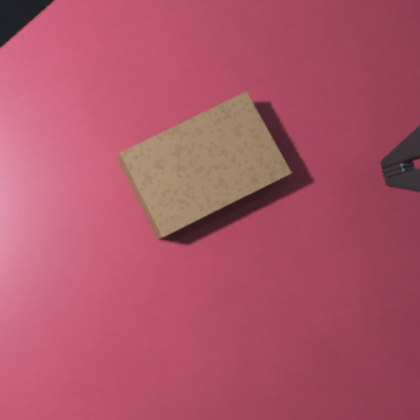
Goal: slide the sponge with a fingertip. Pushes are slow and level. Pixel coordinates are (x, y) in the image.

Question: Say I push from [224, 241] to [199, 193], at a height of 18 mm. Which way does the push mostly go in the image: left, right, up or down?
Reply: up

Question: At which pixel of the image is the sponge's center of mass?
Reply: [201, 166]

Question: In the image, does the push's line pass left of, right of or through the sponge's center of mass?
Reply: Left of it

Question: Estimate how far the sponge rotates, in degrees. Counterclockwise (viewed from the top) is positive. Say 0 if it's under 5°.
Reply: -12
